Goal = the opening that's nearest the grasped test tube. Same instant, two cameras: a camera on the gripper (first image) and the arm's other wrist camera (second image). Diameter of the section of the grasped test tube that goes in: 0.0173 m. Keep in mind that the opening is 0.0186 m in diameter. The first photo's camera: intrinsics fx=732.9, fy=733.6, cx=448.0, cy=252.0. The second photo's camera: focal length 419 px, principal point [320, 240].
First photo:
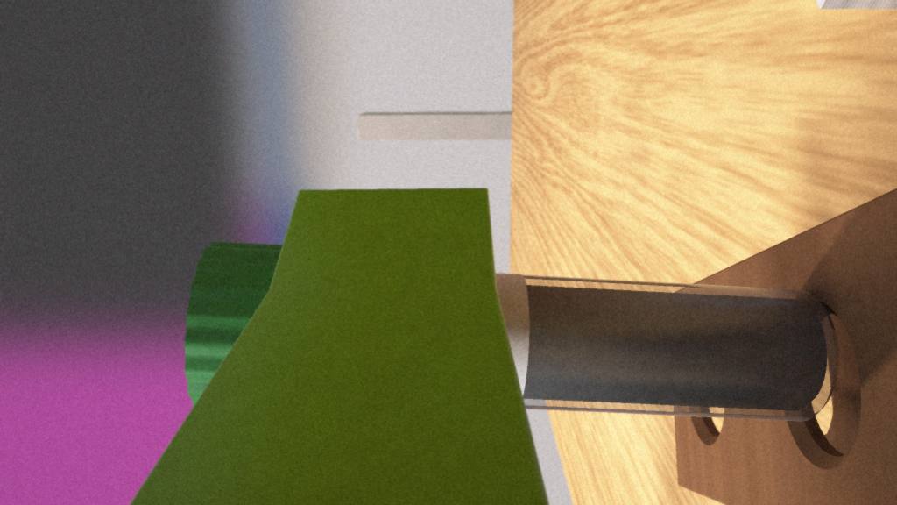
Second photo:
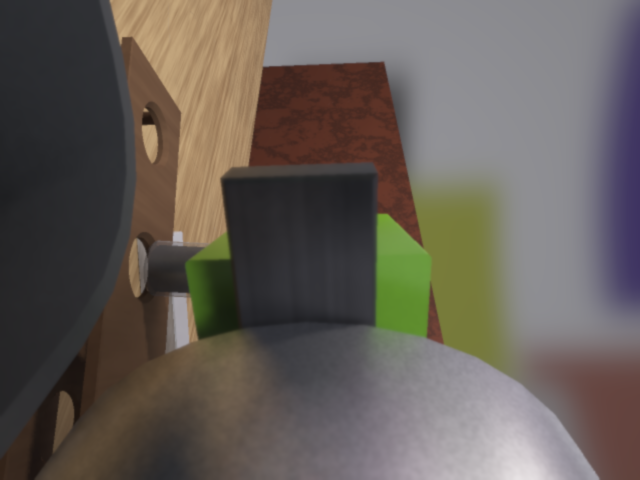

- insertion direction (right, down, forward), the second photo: [-1.00, 0.03, 0.02]
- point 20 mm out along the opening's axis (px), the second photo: [211, 265]
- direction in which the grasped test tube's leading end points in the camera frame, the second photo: [-1.00, -0.05, 0.00]
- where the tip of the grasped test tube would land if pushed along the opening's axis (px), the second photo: [151, 267]
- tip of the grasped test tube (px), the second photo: [153, 267]
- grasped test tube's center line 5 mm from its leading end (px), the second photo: [169, 268]

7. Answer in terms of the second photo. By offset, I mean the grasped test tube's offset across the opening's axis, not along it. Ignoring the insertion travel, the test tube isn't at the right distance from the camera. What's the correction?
Bring it closer to the camera.
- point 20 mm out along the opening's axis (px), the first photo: [662, 383]
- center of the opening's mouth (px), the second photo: [146, 267]

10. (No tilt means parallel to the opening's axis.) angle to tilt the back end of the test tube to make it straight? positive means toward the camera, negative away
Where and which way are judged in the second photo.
+2°

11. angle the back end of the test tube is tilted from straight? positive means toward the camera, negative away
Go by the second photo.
-2°
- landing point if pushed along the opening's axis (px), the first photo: [810, 355]
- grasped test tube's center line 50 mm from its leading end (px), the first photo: [429, 336]
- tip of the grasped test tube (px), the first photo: [804, 355]

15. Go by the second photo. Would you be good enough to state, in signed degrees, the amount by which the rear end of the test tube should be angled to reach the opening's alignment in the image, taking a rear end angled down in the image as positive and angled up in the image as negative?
-5°

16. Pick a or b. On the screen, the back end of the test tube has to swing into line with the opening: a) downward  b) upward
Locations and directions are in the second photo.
b
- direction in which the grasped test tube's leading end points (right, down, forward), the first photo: [1.00, 0.06, 0.05]
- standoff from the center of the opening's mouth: 0.8 mm
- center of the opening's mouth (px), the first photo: [815, 383]

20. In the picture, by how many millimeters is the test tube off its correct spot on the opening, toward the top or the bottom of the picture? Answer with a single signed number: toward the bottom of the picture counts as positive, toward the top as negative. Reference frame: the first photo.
-3.6 mm

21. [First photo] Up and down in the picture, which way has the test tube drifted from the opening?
Up

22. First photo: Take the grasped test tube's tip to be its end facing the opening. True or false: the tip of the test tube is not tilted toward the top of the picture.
True

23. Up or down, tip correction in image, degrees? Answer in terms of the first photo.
Up 3°
